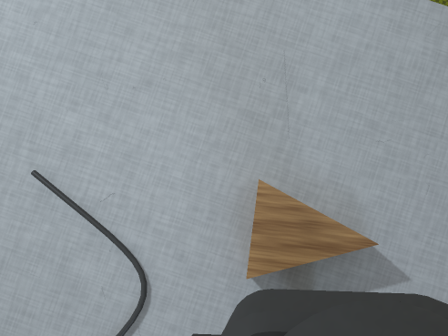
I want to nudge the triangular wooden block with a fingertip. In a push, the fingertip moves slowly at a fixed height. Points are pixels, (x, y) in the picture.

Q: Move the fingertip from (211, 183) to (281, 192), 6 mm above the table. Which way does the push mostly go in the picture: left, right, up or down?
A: right

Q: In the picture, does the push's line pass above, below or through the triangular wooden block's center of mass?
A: Above it

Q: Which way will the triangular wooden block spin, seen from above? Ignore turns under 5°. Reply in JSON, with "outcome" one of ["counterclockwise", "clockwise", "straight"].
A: {"outcome": "clockwise"}
